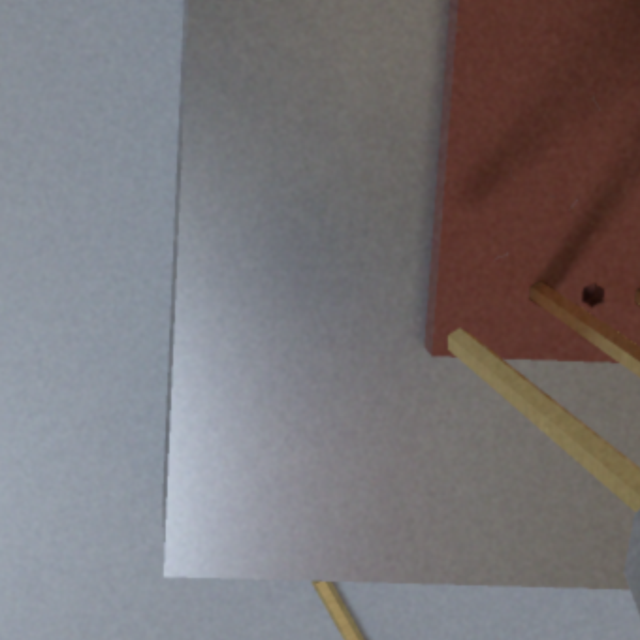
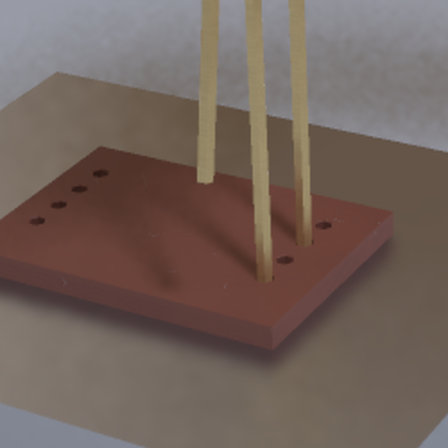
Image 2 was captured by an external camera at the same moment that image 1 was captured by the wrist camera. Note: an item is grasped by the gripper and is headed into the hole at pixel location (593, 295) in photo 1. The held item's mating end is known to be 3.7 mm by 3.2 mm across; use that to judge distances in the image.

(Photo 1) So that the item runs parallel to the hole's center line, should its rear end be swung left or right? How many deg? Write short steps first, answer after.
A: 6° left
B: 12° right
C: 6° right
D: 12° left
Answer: Tip at (458, 341)
30 mm back along its center line: (553, 419)
If it were straight, that would be at (525, 410)
The difference has a component of 28.2 px right
At about 9.02 px/mm, that's 28.2 / 9.02 = 3.1 mm
Its rear end leans asin(3.1 / 30) = 6° that way, so its tip points left
Answer: A

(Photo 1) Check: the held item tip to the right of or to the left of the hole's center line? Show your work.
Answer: Tip at (458, 341), hole at (593, 295)
Gap along the axis ≈ 33.4 mm
Pushed straight in, it lands at (408, 288)
Its miss has a component of 185.8 px left
Scale that way ≈ 6.12 px/mm
Offset = 185.8 / 6.12 = 30.4 mm
Answer: Left

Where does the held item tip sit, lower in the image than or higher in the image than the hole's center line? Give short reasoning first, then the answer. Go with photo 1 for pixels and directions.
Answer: Tip at (458, 341), hole at (593, 295)
Gap along the axis ≈ 33.4 mm
Pushed straight in, it lands at (408, 288)
Its miss has a component of 7.8 px toward the top of the picture
Scale that way ≈ 6.05 px/mm
Offset = 7.8 / 6.05 = 1.3 mm
Answer: Higher

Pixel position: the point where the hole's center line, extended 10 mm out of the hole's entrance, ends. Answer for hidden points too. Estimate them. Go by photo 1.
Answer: (616, 309)

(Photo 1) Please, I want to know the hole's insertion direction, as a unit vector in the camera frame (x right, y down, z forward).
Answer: [-0.03, -0.15, 0.99]

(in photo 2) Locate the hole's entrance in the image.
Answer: (284, 259)

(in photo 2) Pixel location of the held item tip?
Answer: (205, 180)

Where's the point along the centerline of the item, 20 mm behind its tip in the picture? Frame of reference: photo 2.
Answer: (208, 86)

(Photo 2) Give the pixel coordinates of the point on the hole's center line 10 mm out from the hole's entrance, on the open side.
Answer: (283, 218)

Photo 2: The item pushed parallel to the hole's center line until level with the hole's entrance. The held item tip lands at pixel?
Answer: (213, 324)
